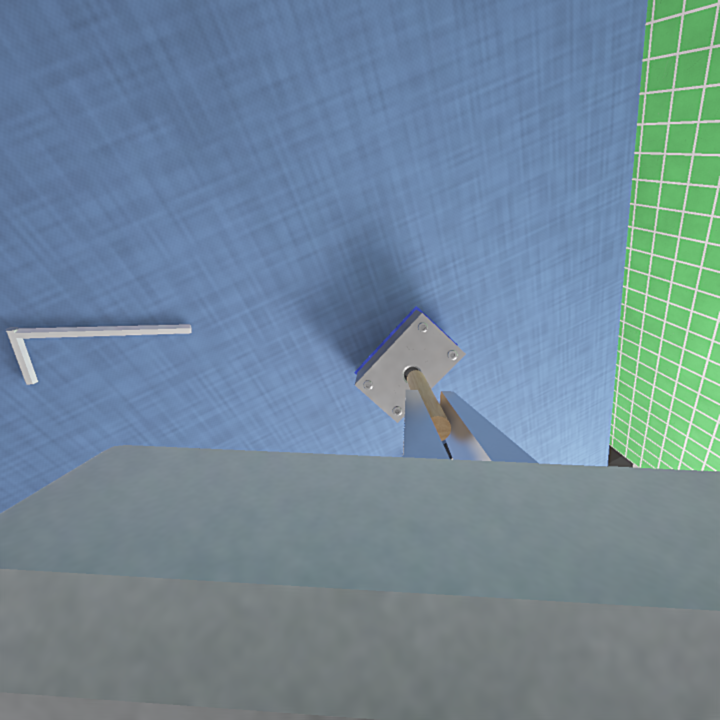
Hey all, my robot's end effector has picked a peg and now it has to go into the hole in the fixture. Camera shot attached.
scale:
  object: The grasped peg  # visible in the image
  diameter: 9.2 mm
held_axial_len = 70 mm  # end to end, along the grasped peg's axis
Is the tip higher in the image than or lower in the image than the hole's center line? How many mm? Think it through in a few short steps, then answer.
Tip at (415, 378), hole at (412, 374)
Gap along the axis ≈ 18.7 mm
Pushed straight in, it lands at (412, 370)
Its miss has a component of 4.2 px up in the image
Scale that way ≈ 1.71 px/mm
Offset = 4.2 / 1.71 = 2.5 mm
Answer: 2.5 mm higher

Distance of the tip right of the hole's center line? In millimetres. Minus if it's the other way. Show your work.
Tip at (415, 378), hole at (412, 374)
Gap along the axis ≈ 18.7 mm
Pushed straight in, it lands at (412, 370)
Its miss has a component of 0.2 px right
Scale that way ≈ 1.76 px/mm
Offset = 0.2 / 1.76 = 0.1 mm
Answer: 0.1
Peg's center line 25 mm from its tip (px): (421, 392)
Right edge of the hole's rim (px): (420, 375)
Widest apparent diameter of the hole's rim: 17 px
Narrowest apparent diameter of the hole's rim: 16 px
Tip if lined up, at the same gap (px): (415, 383)
